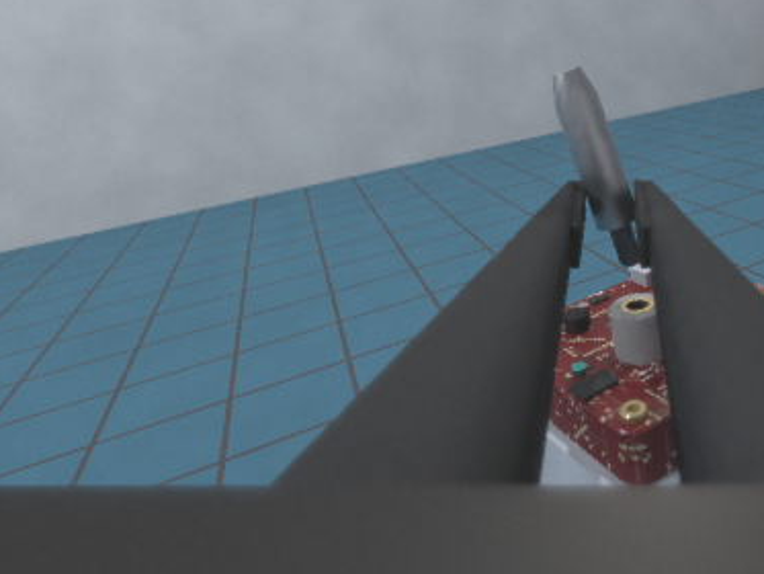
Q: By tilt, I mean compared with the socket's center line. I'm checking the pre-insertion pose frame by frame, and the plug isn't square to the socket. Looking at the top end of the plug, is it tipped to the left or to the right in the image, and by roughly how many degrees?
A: To the left, about 11°

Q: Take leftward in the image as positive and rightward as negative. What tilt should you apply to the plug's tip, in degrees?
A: 11°
